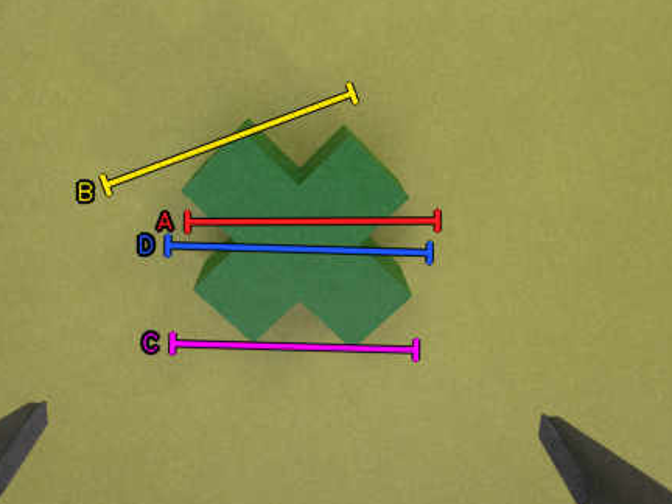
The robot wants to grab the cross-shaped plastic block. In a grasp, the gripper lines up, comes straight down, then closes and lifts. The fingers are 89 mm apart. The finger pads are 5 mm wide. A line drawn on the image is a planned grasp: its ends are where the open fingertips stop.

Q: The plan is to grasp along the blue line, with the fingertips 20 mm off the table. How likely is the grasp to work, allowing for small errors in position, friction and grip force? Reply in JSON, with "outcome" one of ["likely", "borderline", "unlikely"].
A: {"outcome": "likely"}
